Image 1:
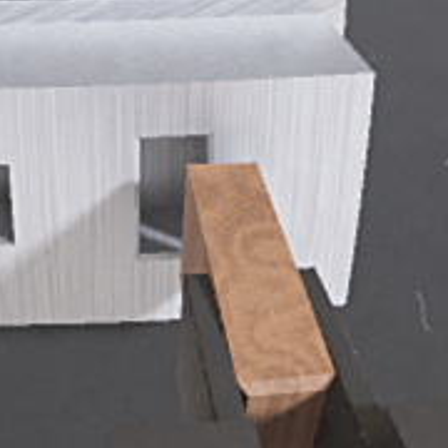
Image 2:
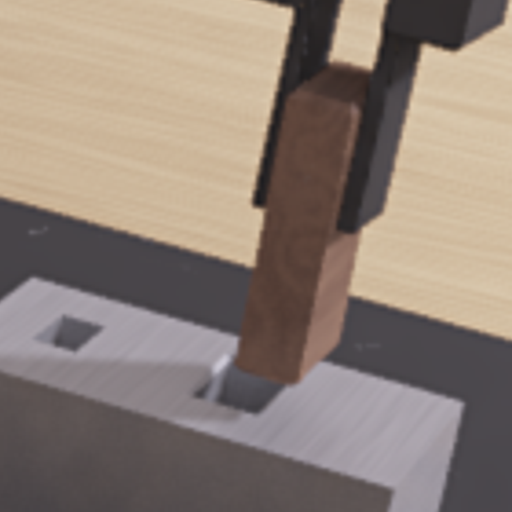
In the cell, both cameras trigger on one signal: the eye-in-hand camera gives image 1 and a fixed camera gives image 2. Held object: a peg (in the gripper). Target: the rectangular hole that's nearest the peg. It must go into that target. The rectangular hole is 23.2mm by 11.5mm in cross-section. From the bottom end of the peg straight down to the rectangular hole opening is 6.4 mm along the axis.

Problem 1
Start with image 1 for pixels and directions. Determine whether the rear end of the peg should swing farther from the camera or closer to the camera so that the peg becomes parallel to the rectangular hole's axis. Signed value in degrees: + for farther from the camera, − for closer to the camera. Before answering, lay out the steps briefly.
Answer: If it were straight, the peg would be seen about 34° from end-on
It's seen about 36° from end-on
Its rear end leans 36 - 34 = 2° farther from the camera, so its tip points closer to the camera
=> -2

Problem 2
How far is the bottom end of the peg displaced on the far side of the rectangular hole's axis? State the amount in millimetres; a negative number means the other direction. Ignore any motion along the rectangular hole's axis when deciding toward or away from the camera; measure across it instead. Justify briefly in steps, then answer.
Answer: Image 1: tip at x=216, y=218, rectangular hole at x=173, y=200
Image 2: tip at x=285, y=359, rectangular hole at x=242, y=384
Let g be the gap along the axis, d the offset away from image 1's camera, and s the offset to the right in image 1
s ≈ 6.1 mm
In image 1 it looks 4.6 mm out along the axis: 0.53 g + 0.85 d - 0.03 s = 4.6
In image 2 it looks 5.5 mm out along the axis: 0.94 g - 0.34 d = 5.5
Solving: g = 6.4 mm, d = 1.6 mm
=> 1.6

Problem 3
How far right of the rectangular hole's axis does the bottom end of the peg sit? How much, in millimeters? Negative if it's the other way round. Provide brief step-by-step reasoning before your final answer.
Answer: Tip at x=216, y=218, rectangular hole at x=173, y=200
Gap along the axis ≈ 6.4 mm
Pushed straight in, it lands at x=210, y=199
Its miss has a component of 35.9 px right
Scale that way ≈ 5.85 px/mm
Offset = 35.9 / 5.85 = 6.1 mm
=> 6.1

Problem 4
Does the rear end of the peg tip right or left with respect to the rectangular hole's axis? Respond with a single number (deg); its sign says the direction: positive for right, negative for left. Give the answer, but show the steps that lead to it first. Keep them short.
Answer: Tip at x=216, y=218
30 mm back along its center line: x=248, y=341
If it were straight, that would be at x=249, y=333
The difference has a component of 2.6 px left
At about 7.41 px/mm, that's 2.6 / 7.41 = 0.4 mm
Its rear end leans asin(0.4 / 30) = 1° that way, so its tip points right
=> -1

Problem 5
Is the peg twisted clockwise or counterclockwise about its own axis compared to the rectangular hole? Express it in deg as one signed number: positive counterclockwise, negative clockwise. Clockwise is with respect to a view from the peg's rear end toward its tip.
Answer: -1
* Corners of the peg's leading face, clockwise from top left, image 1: x=193, y=166, x=247, y=164, x=237, y=265, x=185, y=268
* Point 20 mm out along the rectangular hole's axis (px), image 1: x=187, y=267
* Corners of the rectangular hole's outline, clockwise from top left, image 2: x=190, y=394, x=230, y=356, x=293, y=374, x=255, y=413
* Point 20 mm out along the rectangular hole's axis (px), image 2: x=266, y=273
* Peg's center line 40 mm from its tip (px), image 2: x=331, y=137
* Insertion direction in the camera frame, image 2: [-0.17, 0.92, 0.36]
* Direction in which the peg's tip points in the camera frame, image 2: [-0.15, 0.90, 0.40]
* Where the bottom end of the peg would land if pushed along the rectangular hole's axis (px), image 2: x=277, y=394

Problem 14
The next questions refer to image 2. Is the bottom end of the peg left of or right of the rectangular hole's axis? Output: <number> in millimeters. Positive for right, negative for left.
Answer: 6.2
